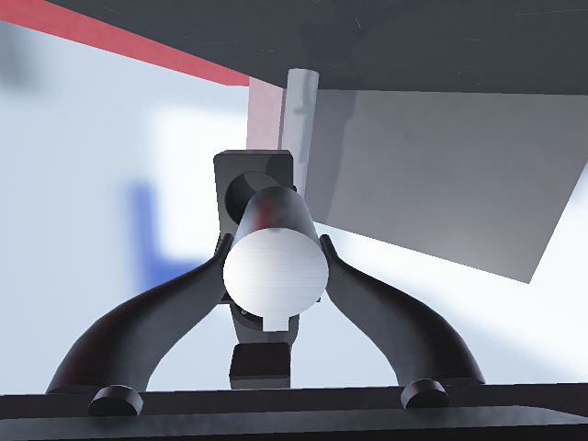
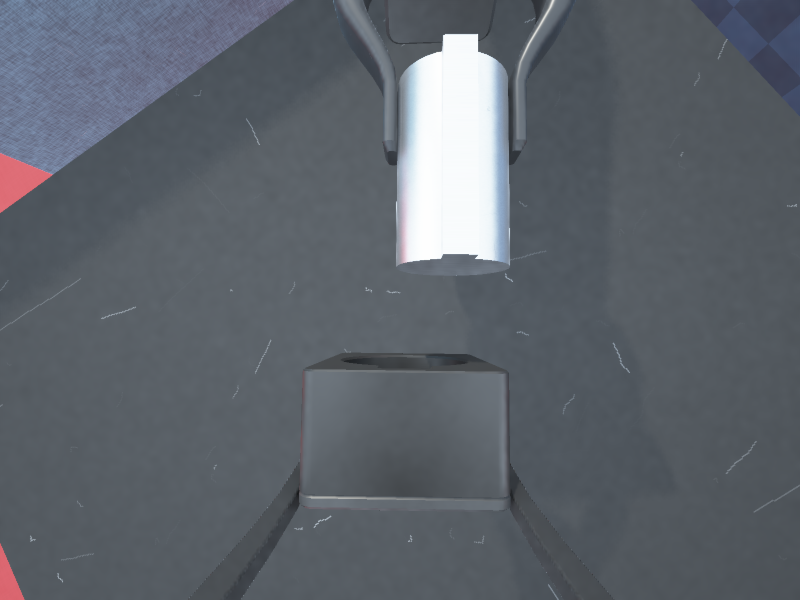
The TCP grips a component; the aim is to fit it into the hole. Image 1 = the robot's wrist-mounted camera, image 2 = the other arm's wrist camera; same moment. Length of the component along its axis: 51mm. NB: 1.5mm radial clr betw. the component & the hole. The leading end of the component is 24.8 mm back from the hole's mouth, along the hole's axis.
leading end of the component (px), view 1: (277, 217)
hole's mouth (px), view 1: (255, 201)
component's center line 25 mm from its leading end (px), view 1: (276, 239)
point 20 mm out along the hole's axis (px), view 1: (252, 213)
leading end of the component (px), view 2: (451, 268)
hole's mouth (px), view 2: (405, 359)
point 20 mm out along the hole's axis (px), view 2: (406, 285)
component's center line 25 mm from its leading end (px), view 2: (452, 178)
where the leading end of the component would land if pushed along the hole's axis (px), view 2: (451, 360)
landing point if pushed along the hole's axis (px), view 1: (277, 202)
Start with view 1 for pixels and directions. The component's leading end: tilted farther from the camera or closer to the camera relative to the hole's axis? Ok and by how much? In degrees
0 deg
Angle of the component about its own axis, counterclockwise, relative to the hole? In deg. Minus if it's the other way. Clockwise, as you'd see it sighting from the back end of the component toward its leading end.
-1
